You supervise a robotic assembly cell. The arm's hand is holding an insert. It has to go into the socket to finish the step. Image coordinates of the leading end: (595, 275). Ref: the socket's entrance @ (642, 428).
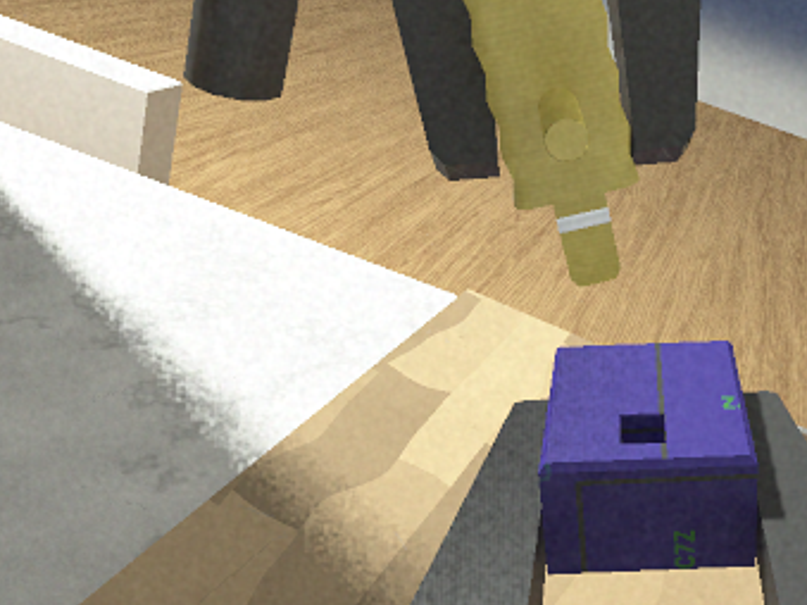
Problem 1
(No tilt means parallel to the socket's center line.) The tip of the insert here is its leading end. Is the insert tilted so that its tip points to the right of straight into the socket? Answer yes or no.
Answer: yes
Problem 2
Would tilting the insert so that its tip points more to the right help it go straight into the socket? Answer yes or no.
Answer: no
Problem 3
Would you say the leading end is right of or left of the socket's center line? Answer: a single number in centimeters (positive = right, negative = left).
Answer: -0.43
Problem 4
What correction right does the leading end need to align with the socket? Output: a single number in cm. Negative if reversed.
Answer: 0.43
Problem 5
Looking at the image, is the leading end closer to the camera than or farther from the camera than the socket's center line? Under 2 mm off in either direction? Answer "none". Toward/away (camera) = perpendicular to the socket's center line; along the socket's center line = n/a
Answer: closer
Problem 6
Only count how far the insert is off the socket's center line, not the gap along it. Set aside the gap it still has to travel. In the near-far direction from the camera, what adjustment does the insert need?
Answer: Move it farther from the camera.
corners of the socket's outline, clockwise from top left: (620, 415), (664, 413), (666, 441), (620, 443)
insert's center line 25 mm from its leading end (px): (540, 28)
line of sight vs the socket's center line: 52°
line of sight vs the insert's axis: 63°
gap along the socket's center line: 2.58 cm
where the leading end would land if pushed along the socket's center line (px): (607, 483)
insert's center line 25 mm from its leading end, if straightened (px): (581, 23)
